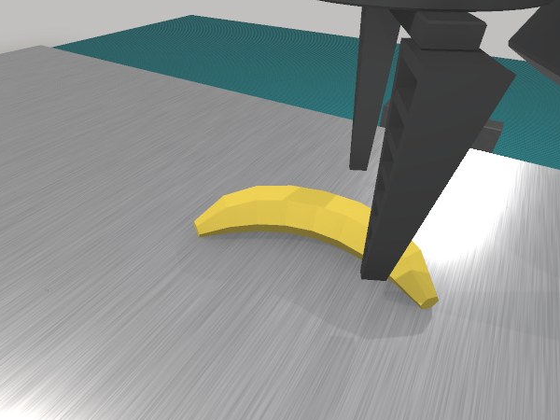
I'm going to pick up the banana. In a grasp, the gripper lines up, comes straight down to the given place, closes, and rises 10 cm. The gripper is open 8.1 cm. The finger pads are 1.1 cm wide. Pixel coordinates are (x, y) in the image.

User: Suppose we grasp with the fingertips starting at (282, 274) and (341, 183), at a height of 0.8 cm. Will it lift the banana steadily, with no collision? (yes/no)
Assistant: yes
